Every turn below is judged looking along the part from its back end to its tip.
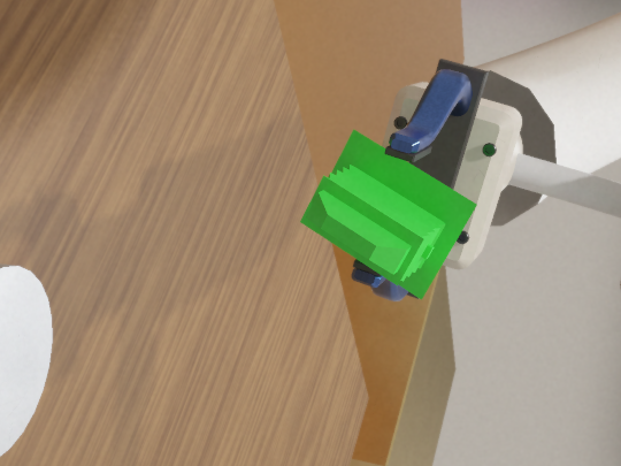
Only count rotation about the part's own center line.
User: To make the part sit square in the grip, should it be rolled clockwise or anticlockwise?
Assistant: Clockwise
